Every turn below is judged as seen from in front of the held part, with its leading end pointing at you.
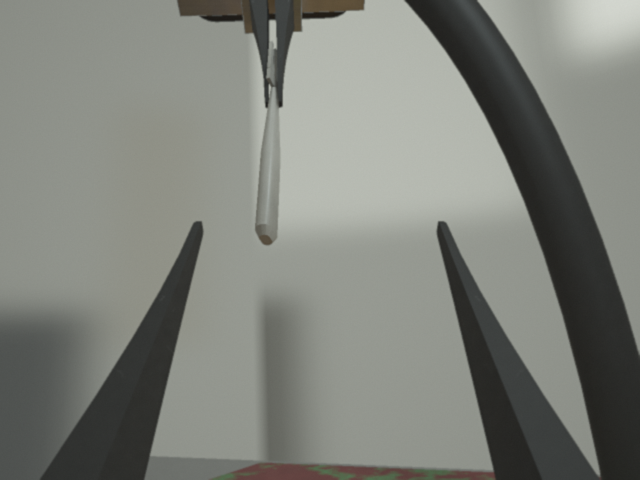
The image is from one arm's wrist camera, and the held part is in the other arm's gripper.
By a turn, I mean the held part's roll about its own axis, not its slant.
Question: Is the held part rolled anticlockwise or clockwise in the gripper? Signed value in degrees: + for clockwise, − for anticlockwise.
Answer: -19
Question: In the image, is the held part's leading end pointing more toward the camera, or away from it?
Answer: toward
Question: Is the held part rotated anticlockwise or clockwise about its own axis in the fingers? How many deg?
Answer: anticlockwise, 19 degrees
